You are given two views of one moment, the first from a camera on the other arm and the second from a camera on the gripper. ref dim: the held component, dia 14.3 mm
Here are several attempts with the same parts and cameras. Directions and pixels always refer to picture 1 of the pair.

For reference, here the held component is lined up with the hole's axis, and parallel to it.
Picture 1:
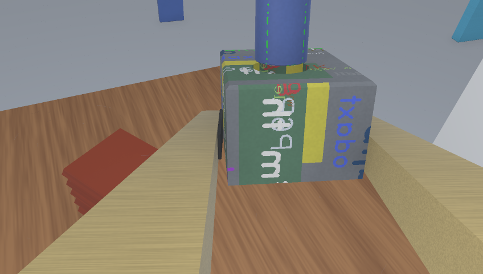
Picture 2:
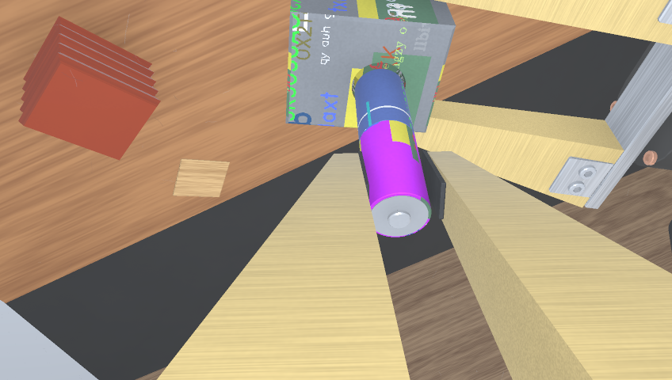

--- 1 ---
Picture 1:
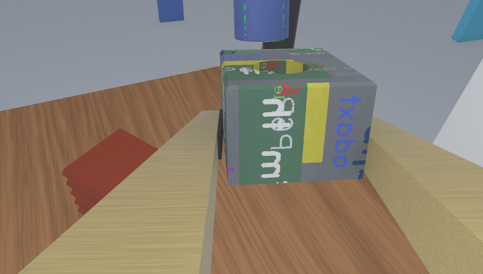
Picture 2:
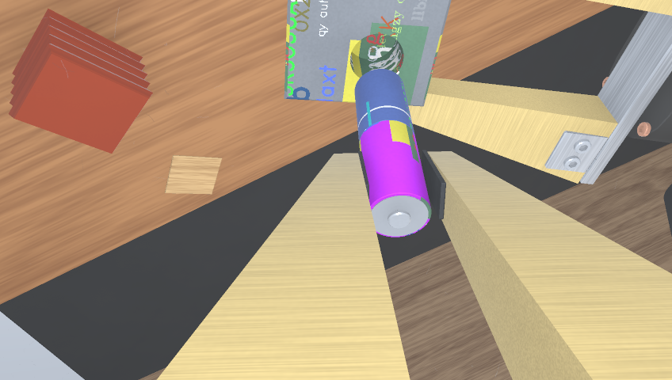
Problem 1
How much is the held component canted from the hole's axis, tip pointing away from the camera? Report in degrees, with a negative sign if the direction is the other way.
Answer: -2
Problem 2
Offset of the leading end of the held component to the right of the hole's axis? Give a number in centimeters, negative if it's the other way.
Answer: -0.54
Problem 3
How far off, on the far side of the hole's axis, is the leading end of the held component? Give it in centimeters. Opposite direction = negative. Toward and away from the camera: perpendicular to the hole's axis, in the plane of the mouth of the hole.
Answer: -0.16
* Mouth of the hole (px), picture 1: (280, 66)

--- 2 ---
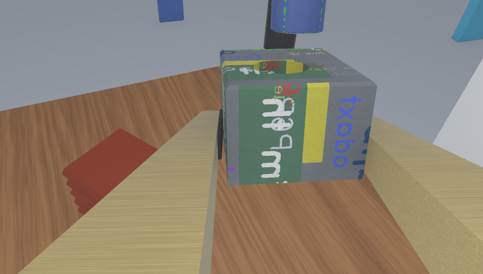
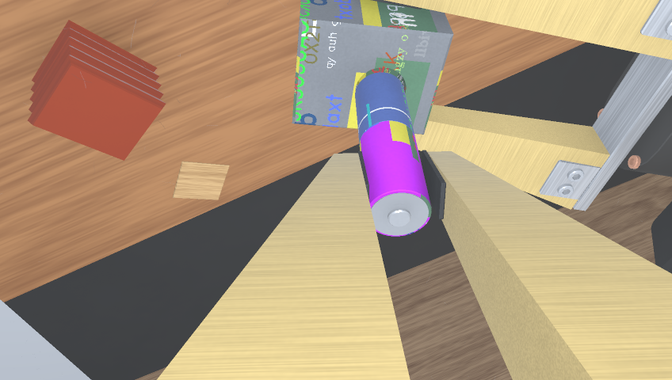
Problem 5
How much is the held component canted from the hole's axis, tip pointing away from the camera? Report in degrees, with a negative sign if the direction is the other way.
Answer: -1
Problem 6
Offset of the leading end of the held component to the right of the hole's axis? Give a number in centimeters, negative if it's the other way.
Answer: 0.39
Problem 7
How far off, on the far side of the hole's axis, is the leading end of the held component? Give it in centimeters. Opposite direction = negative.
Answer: 0.29
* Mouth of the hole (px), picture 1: (280, 66)

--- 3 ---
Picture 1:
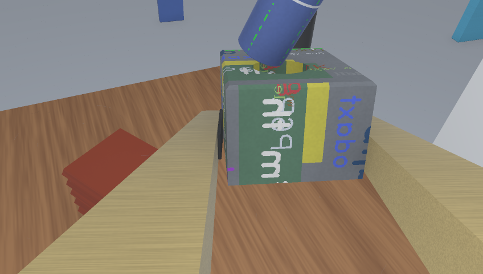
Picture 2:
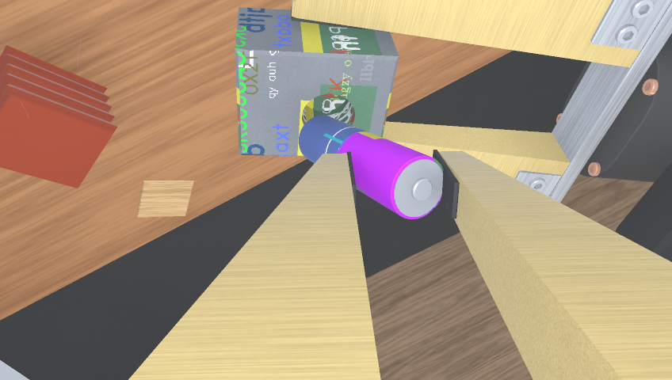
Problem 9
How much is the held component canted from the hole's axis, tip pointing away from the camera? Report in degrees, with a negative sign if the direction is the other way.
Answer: 17
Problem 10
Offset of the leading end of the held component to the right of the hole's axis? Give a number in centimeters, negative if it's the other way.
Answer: -0.56
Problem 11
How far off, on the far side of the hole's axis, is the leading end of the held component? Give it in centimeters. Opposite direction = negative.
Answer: 0.15
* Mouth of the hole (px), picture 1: (280, 66)

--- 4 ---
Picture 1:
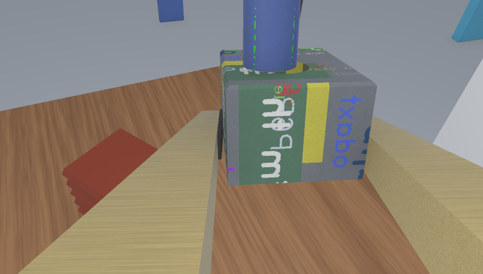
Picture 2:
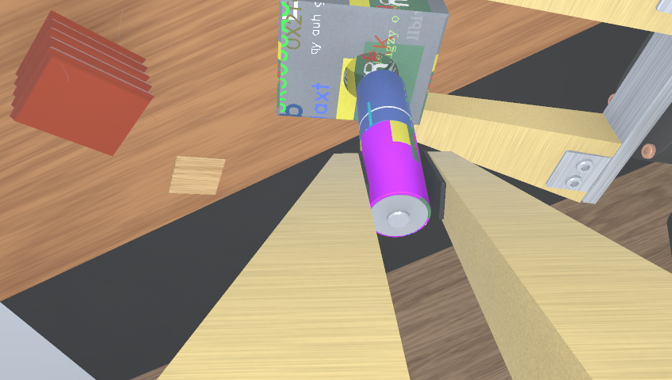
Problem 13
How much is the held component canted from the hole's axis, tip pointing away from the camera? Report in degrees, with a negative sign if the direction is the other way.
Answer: -1
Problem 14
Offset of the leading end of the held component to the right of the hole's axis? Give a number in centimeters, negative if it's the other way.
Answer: -0.30
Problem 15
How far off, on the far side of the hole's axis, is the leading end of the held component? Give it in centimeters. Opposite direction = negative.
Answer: -0.40
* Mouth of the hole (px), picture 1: (280, 66)

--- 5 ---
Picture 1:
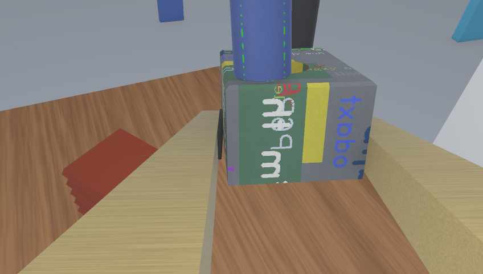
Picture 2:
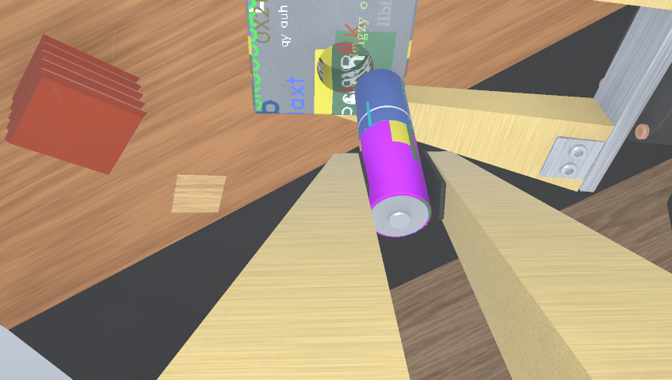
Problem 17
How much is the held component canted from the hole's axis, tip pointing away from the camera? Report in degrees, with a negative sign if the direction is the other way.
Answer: 0
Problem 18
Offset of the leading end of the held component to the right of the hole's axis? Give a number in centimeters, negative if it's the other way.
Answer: -0.46
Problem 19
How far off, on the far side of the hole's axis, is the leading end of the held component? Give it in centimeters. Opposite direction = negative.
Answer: -1.11
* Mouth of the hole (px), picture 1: (280, 66)
